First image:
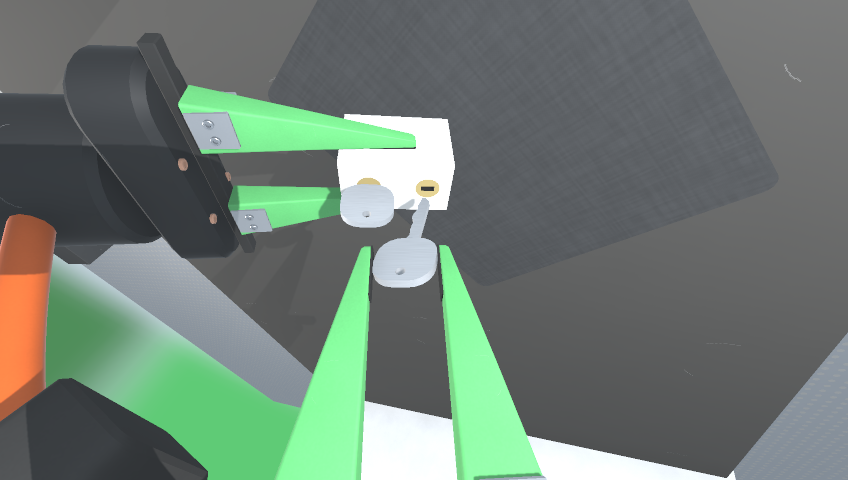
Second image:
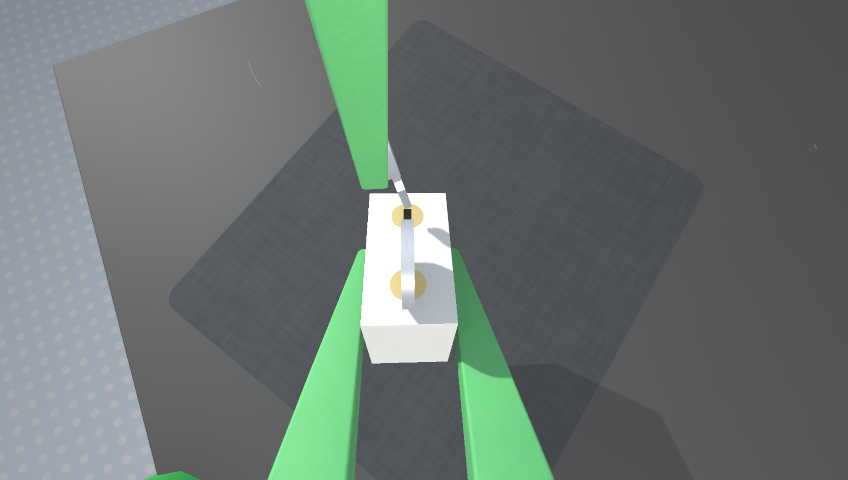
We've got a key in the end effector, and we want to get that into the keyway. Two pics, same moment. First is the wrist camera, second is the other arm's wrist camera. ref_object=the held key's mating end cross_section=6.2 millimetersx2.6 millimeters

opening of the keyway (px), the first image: [427, 188]
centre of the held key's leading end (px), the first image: [424, 200]
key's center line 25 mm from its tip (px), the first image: [414, 231]
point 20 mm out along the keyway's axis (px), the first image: [429, 218]
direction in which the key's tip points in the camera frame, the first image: [0.17, -0.63, 0.76]
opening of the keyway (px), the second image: [407, 215]
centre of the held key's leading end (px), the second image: [407, 205]
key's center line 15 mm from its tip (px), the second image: [399, 184]
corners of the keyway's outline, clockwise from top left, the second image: [403, 209], [411, 209], [411, 222], [403, 222]
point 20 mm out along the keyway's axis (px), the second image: [406, 177]
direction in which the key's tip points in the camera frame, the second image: [0.14, 0.36, 0.92]
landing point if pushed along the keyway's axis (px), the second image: [407, 220]
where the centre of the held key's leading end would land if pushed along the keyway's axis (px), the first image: [423, 188]

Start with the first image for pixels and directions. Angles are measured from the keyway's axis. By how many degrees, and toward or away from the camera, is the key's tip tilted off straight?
12 degrees, away from the camera.

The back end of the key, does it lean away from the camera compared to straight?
No

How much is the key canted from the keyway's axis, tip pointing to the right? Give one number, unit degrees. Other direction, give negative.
12

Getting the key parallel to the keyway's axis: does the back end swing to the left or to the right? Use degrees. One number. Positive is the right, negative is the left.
12

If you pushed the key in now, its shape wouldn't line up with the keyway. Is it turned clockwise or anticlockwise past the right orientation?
It's turned anticlockwise past it.

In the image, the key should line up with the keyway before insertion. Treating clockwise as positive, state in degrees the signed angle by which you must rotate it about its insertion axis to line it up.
+15°

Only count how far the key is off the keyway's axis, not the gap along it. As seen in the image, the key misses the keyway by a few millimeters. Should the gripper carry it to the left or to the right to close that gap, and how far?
To the right, 2 mm

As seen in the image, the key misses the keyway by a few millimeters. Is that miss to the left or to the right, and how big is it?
To the left, 2 mm

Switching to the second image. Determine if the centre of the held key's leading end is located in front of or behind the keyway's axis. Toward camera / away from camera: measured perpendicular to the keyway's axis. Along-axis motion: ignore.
in front

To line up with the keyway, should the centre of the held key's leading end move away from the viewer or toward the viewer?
away
